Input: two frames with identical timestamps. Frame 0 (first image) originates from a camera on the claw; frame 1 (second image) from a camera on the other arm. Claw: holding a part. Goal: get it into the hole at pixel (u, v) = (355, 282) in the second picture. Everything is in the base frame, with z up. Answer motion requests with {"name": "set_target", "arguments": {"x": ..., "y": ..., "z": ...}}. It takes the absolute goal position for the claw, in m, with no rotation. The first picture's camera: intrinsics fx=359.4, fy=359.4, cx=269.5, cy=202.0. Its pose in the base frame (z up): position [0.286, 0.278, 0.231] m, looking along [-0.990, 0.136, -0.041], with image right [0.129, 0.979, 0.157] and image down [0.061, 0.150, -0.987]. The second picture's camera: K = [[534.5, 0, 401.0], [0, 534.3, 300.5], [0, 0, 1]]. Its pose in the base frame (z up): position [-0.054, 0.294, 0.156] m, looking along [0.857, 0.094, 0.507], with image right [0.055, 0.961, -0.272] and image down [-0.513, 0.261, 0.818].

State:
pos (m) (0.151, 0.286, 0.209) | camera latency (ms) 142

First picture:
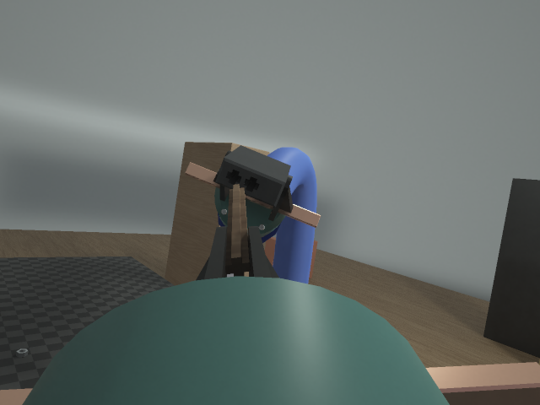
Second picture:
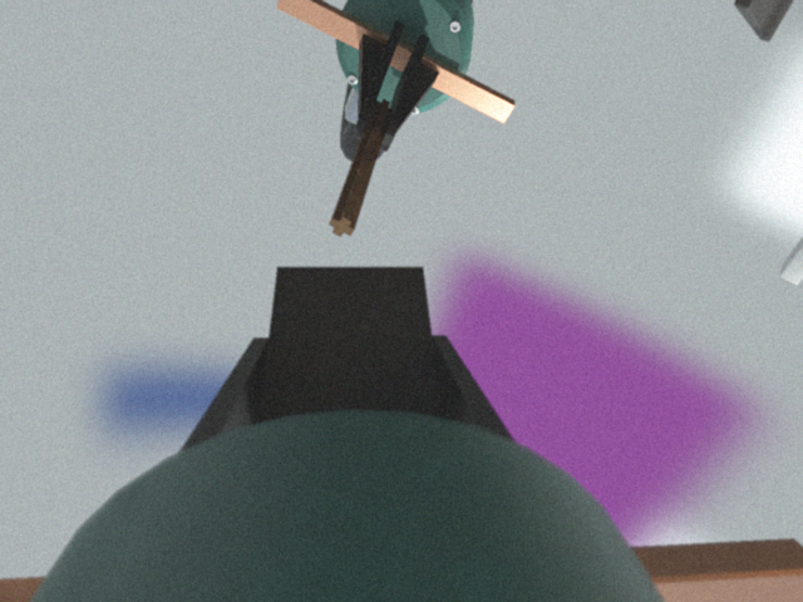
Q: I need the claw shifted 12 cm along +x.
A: {"name": "set_target", "arguments": {"x": 0.271, "y": 0.286, "z": 0.209}}

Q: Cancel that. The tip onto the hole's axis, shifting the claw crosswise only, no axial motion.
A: {"name": "set_target", "arguments": {"x": 0.151, "y": 0.290, "z": 0.207}}
